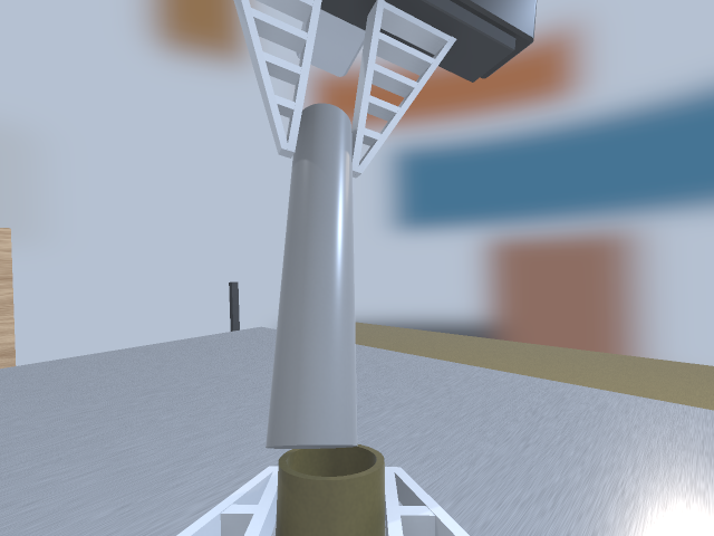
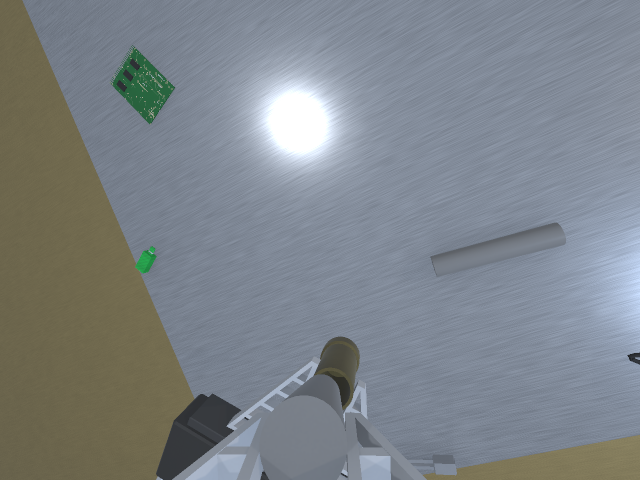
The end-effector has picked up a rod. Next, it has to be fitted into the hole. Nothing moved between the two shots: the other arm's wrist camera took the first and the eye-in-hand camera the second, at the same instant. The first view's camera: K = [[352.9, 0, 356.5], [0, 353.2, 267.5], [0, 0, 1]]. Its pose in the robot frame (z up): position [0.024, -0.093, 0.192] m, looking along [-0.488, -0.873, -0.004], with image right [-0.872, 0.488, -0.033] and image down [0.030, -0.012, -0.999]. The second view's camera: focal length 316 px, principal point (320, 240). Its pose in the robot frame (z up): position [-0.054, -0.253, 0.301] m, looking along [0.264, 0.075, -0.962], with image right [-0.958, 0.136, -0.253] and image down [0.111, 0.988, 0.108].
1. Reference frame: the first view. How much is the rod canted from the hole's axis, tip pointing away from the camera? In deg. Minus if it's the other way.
-19

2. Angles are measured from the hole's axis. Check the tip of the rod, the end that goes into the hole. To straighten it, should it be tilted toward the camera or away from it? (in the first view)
Away from it

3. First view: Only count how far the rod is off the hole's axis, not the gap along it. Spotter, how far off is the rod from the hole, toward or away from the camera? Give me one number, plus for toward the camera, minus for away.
+2.7 mm

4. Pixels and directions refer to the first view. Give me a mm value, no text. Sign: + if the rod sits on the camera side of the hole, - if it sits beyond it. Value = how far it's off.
2.7
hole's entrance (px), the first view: (331, 458)
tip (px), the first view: (312, 447)
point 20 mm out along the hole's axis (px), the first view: (333, 363)
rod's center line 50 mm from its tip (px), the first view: (319, 246)
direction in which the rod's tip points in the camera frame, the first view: [0.02, 0.87, -0.48]
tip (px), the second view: (321, 394)
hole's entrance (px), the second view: (331, 390)
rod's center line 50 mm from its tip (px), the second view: (315, 409)
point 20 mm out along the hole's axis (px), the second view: (326, 408)
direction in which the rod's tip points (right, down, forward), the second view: [0.04, 0.35, 0.94]
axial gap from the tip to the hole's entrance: 3.2 mm
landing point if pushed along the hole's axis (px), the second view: (322, 391)
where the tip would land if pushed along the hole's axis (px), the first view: (311, 463)
